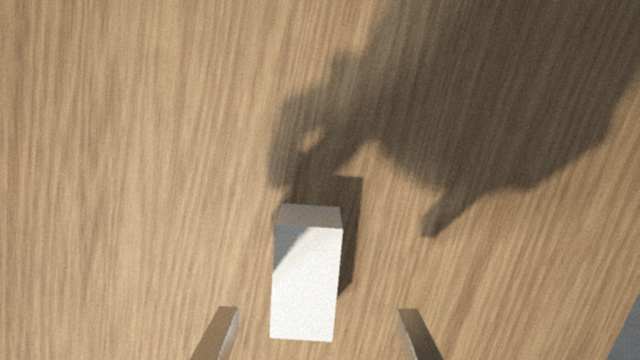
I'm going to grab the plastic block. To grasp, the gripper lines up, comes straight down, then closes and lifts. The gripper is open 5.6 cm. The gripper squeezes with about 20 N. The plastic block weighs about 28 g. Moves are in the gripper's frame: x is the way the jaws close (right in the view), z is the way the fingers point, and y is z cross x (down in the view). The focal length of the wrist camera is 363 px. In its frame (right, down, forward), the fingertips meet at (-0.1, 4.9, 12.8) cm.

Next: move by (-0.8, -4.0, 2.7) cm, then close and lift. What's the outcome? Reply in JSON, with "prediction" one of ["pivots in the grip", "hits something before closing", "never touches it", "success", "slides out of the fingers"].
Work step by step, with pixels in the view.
Open fingertips: (230, 188) and (370, 189)
Their height above the table: 1.2 cm
Way in: clear.
Between the pads: nothing. They close 0.5 cm to the side of it.
Answer: {"prediction": "never touches it"}
